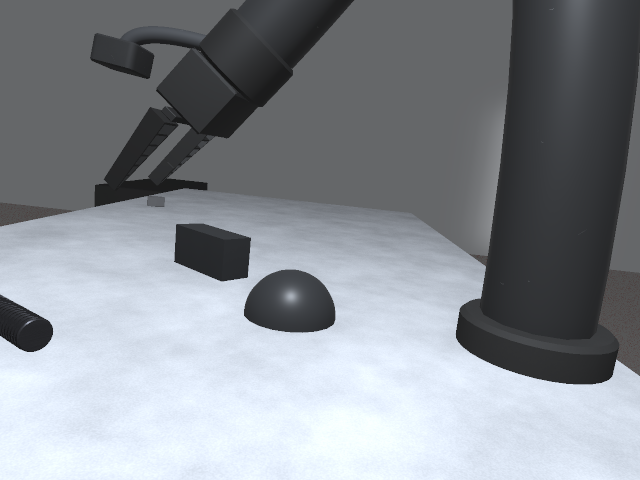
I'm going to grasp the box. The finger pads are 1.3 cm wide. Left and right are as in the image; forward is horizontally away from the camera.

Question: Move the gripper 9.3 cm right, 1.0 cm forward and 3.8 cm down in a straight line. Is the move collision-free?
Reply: No.
